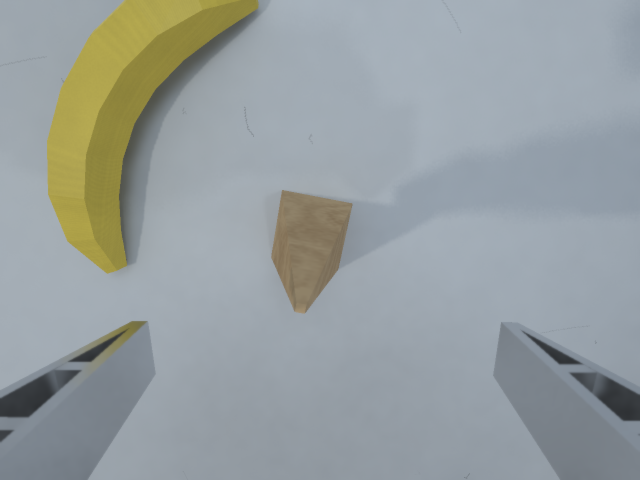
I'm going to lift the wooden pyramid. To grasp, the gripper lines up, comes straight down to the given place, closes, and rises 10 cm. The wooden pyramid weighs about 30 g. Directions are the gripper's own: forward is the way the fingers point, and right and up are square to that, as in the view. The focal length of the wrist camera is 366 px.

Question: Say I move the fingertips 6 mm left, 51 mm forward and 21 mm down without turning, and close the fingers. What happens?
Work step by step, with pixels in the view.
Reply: Open fingertips: (202, 321) and (411, 321)
Their height above the table: 68 mm
Way in: clear.
Between the pads: nothing. They close 4 mm to the side of it.
Answer: The fingers miss it, and close on air.

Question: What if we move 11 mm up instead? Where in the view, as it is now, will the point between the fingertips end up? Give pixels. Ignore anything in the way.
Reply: (325, 307)

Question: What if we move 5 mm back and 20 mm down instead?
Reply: (323, 434)

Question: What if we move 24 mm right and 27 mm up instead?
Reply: (439, 235)
